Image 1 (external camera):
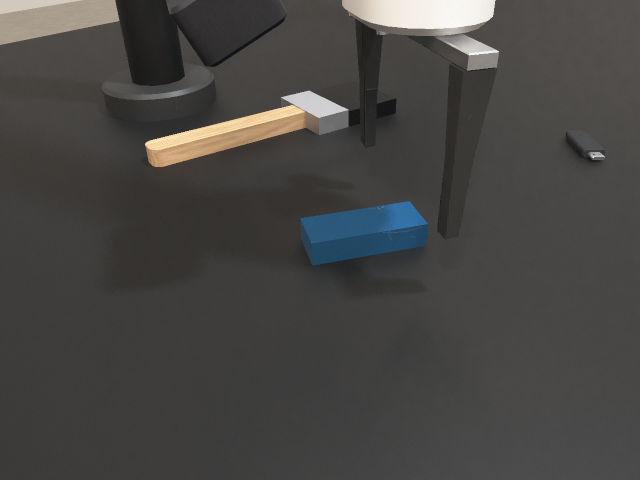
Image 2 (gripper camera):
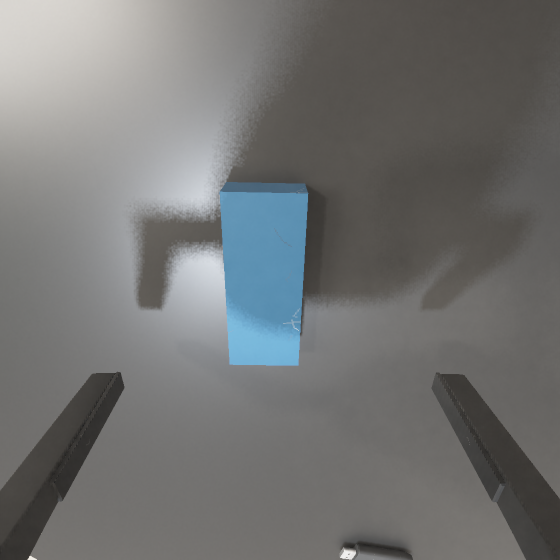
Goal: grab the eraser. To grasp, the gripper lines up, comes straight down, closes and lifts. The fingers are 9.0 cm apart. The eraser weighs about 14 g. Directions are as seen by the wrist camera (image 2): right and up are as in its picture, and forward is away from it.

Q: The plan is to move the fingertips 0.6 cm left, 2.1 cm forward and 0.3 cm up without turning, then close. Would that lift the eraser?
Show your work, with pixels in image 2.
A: Open fingertips: [132, 354] and [388, 355]
Their height above the table: 0.8 cm
Way in: clear.
The fingers overlap it by 0.5 cm from their tips.
Width at the pads: 2.2 cm
Once gripped, the pads press on it head-on.
Weight: about 14 g
Center of mass: [264, 280], 2.8 cm horizontally from the middle of where it's gripped
The pads can hold that.
Answer: Yes

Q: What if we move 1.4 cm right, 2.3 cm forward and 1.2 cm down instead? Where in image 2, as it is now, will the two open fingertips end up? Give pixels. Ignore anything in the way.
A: [192, 394] and [444, 395]
